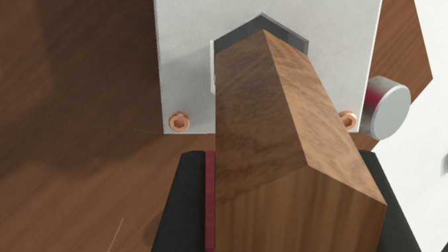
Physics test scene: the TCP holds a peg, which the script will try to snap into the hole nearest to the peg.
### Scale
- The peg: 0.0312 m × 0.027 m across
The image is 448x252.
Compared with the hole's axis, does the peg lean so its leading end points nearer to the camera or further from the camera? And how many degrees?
0 deg
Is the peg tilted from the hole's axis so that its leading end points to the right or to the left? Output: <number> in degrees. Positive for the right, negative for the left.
0
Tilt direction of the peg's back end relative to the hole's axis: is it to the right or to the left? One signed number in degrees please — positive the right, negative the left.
0
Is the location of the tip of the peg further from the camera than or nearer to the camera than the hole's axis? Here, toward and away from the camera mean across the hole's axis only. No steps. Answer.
further
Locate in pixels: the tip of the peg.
(260, 79)
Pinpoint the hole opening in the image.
(258, 67)
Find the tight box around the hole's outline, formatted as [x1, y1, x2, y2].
[213, 19, 305, 110]
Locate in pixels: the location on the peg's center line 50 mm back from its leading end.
(282, 178)
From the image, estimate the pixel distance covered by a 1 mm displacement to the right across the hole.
3.2
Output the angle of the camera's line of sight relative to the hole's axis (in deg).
22 deg
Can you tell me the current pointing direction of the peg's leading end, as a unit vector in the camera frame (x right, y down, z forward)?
[-0.06, -0.49, 0.87]
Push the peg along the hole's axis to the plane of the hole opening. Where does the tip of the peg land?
(258, 72)
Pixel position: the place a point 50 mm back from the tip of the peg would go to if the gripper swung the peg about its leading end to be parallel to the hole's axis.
(282, 178)
